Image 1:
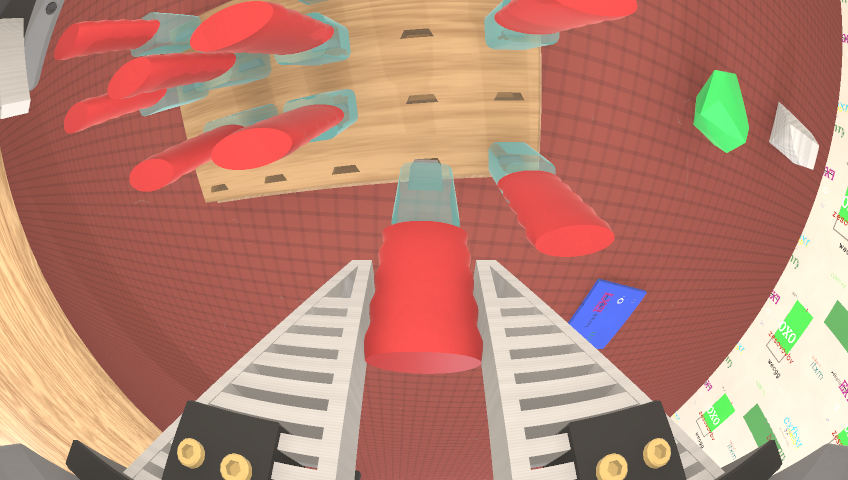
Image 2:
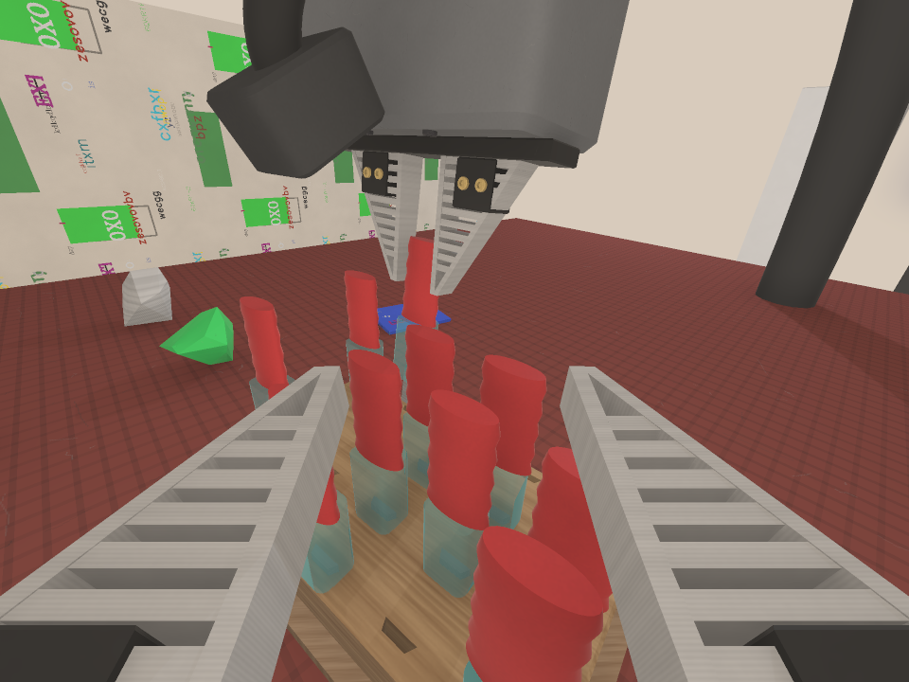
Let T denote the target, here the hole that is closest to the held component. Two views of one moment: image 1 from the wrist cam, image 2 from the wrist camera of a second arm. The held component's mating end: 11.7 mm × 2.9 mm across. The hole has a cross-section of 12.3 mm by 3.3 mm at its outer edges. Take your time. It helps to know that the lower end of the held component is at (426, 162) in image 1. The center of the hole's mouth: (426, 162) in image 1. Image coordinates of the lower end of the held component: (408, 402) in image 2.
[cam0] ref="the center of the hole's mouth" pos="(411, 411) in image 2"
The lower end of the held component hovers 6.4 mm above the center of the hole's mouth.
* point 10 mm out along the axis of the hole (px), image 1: (426, 169)
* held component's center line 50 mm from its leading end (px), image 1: (424, 249)
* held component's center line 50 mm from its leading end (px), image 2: (419, 308)
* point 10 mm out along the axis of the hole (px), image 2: (411, 395)
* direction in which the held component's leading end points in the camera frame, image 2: [-0.14, 0.92, 0.36]
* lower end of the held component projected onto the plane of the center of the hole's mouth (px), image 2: (409, 413)
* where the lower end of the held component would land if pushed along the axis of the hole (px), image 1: (426, 158)
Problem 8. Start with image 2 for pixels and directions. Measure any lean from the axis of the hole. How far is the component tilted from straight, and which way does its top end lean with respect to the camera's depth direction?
5 degrees, top end away from the camera
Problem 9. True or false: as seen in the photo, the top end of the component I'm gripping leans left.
False
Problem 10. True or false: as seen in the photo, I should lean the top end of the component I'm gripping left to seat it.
True
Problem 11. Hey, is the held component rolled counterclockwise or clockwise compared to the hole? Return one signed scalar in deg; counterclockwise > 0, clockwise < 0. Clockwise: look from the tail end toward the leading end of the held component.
-6
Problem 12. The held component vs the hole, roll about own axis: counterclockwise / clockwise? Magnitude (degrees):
clockwise, 6°
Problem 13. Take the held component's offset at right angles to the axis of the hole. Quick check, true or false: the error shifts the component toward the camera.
True
